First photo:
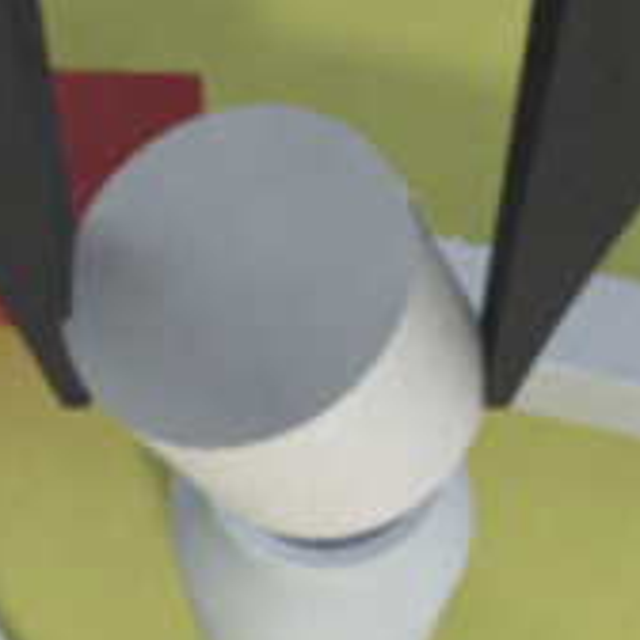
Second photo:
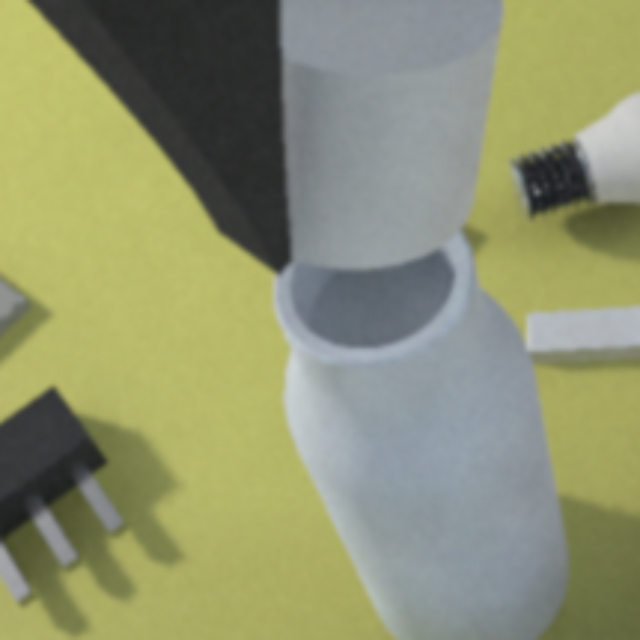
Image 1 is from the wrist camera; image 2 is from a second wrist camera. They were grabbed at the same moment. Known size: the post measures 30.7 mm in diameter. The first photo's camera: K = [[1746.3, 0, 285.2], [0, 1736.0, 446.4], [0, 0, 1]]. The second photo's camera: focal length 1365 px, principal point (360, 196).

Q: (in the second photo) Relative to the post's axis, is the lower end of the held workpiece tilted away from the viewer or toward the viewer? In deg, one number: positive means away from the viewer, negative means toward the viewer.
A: -8
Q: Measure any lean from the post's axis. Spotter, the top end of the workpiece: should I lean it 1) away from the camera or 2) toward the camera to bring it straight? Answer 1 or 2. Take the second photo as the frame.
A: 2
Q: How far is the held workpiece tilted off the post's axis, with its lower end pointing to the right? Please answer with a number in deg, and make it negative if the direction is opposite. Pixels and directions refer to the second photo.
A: -17
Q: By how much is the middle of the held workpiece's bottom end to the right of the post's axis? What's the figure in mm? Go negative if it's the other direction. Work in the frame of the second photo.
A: 1
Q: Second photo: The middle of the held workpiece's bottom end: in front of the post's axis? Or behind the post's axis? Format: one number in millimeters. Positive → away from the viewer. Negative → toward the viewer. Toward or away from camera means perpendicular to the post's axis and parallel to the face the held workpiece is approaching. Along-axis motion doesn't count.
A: -1
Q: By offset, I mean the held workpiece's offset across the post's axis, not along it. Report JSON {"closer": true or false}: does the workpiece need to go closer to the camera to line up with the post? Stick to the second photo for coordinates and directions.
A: {"closer": false}
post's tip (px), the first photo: (325, 448)
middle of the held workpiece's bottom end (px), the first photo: (329, 384)
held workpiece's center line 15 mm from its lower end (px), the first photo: (284, 332)
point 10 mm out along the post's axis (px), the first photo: (327, 425)
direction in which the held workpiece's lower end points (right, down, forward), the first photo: [0.32, 0.32, 0.89]
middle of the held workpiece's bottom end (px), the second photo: (345, 183)
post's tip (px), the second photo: (372, 276)
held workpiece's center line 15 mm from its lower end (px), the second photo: (353, 93)
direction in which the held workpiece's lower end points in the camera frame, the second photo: [-0.07, 0.77, 0.64]
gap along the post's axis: 23 mm
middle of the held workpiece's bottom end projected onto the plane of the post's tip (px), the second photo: (377, 279)
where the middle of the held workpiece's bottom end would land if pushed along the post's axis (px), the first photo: (325, 441)
